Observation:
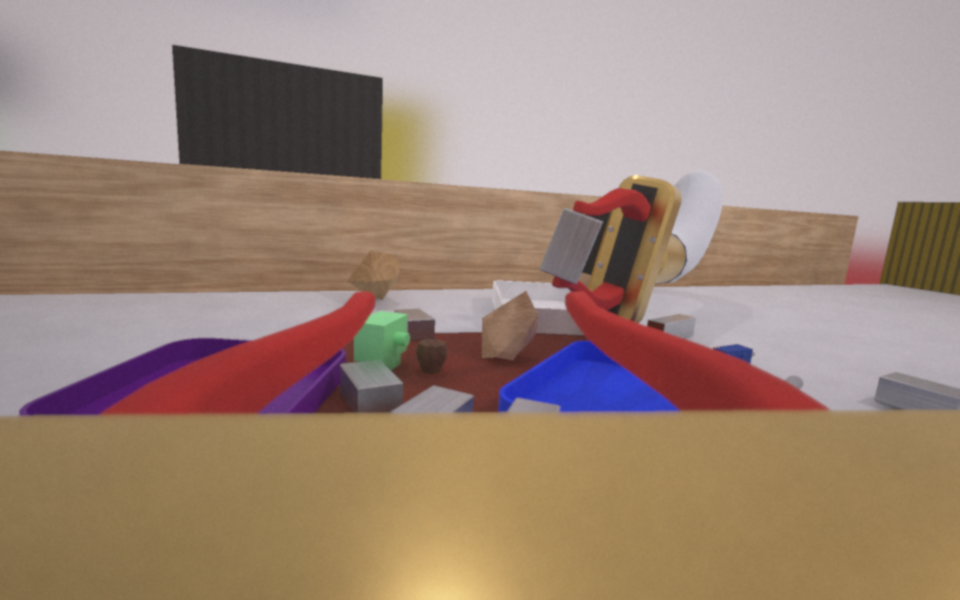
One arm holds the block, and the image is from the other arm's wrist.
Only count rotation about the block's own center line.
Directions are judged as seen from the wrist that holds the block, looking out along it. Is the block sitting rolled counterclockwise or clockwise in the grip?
Counterclockwise

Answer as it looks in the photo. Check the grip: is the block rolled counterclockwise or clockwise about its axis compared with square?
Clockwise

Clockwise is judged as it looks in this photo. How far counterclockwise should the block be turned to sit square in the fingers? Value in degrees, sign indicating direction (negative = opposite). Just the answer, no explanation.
6.4

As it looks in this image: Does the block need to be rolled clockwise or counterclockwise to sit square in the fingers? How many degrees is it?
Counterclockwise, 6.4°
